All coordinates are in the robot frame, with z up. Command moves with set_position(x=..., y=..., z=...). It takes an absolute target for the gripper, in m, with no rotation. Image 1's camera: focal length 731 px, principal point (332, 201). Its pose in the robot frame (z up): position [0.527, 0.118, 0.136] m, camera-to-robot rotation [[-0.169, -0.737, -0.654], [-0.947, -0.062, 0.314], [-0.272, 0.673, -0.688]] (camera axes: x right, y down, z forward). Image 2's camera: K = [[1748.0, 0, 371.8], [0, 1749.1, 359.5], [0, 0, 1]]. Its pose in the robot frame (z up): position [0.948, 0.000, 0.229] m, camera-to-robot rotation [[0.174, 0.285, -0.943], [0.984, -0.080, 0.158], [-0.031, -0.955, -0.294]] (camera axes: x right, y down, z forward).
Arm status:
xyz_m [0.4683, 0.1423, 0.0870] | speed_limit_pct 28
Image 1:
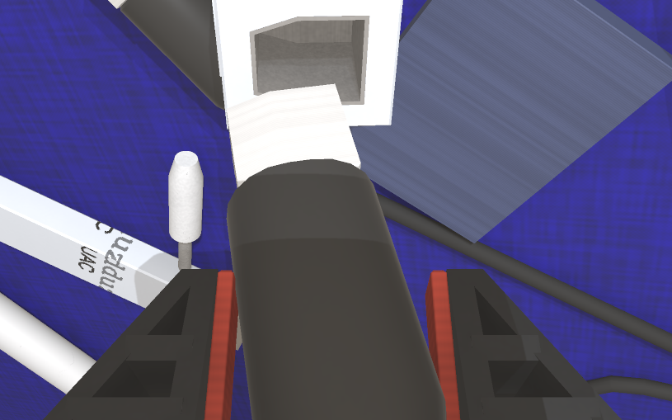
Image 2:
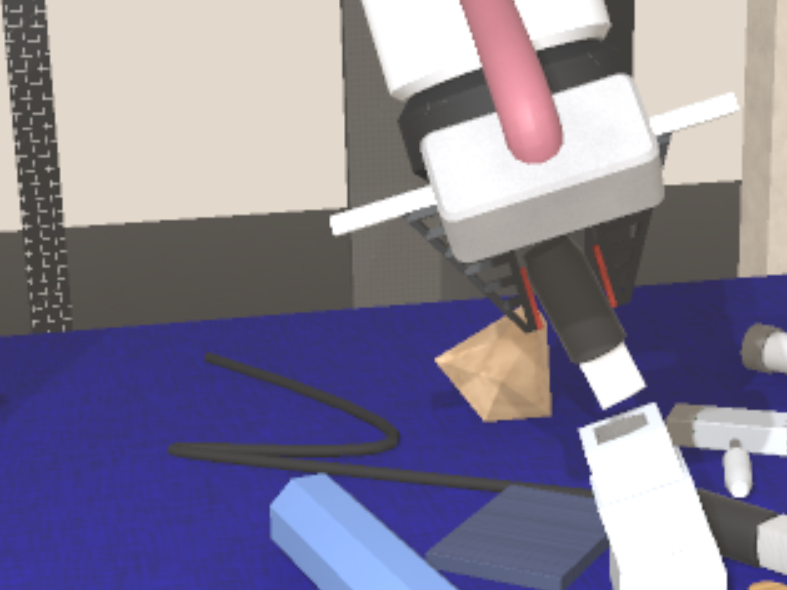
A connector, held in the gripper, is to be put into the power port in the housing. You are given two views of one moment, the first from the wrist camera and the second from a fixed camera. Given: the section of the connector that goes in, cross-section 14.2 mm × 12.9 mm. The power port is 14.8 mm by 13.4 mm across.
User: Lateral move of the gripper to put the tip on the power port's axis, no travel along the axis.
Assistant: set_position(x=0.4718, y=0.1378, z=0.0857)
